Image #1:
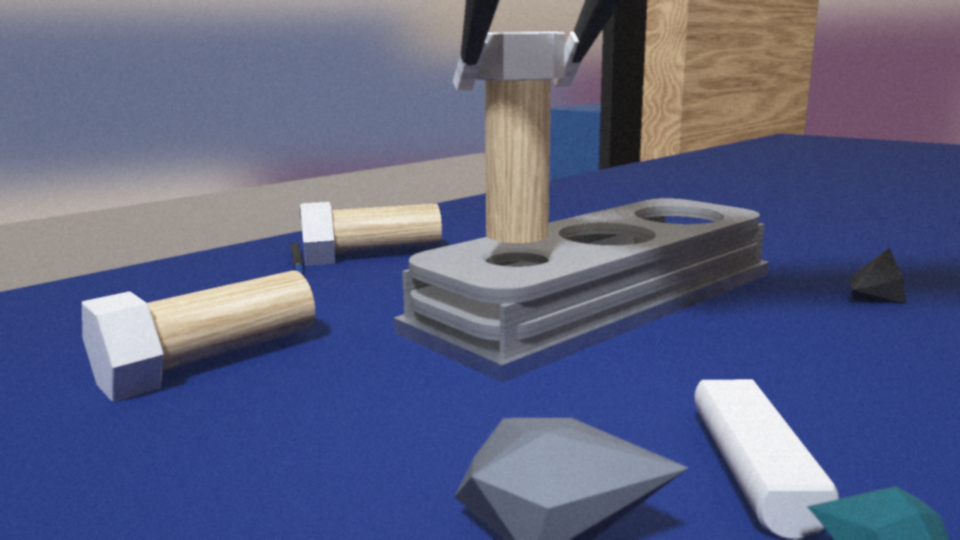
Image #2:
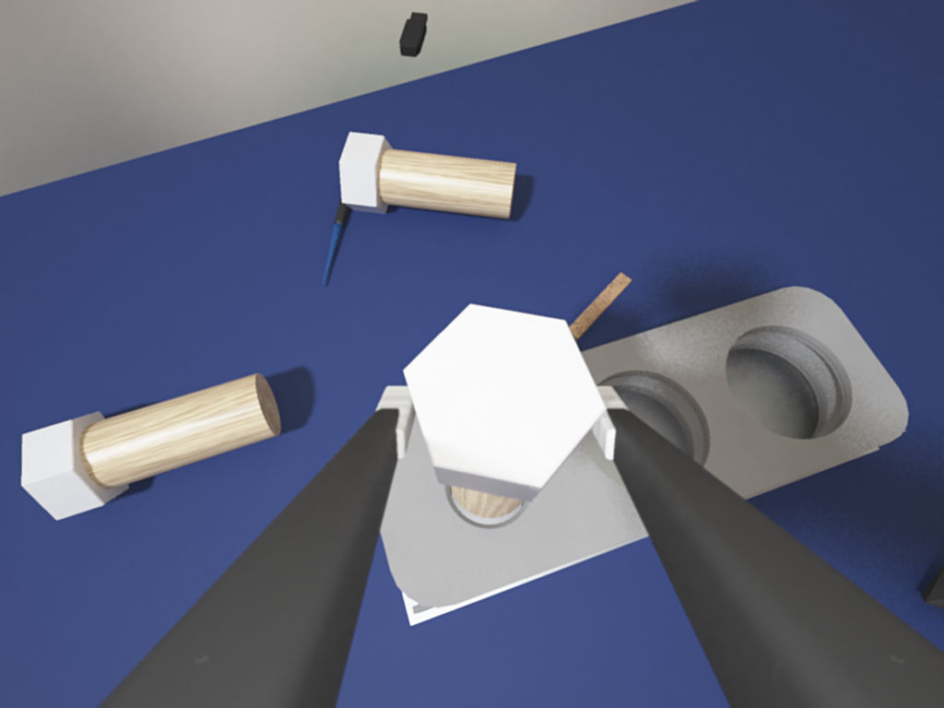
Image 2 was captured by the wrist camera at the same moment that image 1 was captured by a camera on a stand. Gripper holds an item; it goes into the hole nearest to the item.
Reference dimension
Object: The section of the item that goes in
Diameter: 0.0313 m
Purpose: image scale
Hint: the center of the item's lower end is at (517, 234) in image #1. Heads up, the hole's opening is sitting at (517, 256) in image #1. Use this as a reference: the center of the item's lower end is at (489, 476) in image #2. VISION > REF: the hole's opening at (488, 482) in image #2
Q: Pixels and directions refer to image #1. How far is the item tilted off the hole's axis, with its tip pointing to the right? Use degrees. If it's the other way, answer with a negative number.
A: 0
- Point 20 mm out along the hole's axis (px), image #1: (517, 218)
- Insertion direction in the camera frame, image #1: [0.02, 0.96, 0.29]
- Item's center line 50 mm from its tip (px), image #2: (495, 443)
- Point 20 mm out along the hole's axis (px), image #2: (490, 471)
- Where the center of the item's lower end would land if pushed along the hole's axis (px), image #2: (489, 482)
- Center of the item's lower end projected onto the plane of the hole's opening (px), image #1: (517, 256)
